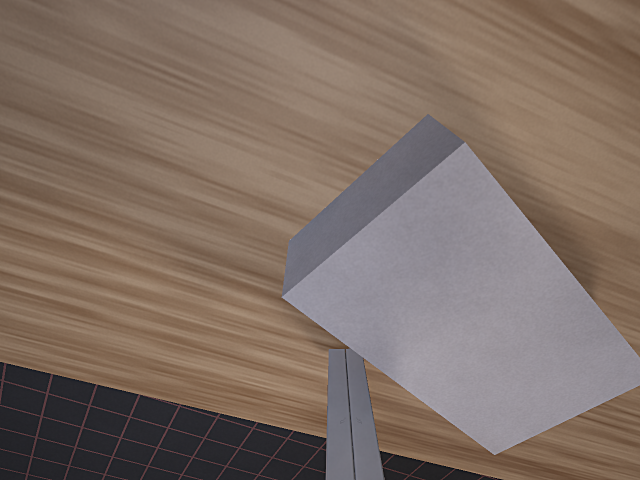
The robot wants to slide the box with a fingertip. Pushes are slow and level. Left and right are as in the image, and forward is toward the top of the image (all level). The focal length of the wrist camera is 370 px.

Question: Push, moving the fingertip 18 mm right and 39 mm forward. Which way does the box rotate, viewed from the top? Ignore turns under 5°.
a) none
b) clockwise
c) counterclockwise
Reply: b

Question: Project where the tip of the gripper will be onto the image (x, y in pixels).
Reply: (406, 274)

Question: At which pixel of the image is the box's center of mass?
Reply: (465, 306)

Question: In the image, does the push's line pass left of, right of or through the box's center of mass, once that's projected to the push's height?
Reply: Left of it
